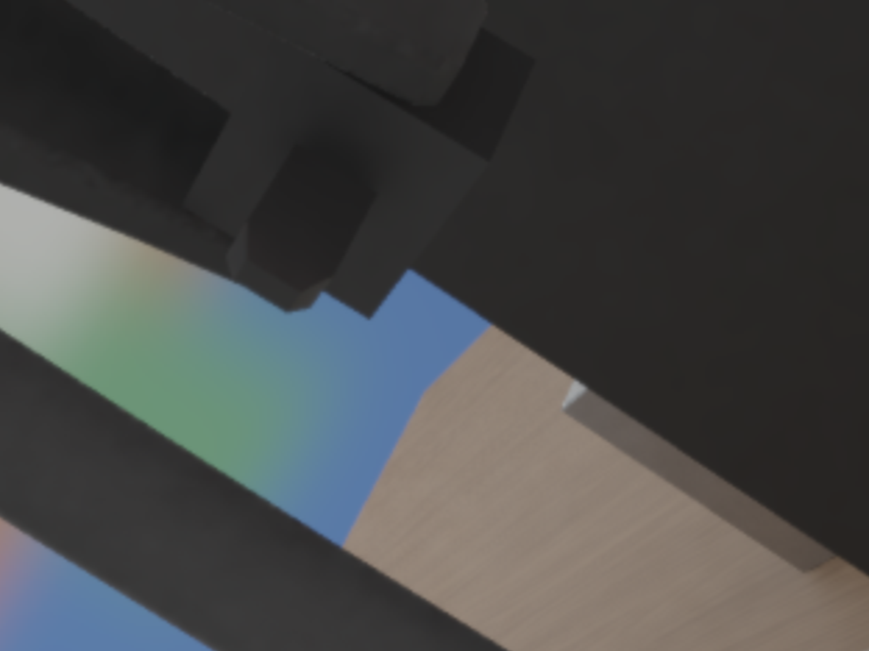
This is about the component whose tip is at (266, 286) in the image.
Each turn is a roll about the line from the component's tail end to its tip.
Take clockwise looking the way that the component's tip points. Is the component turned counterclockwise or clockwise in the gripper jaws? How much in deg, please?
0°
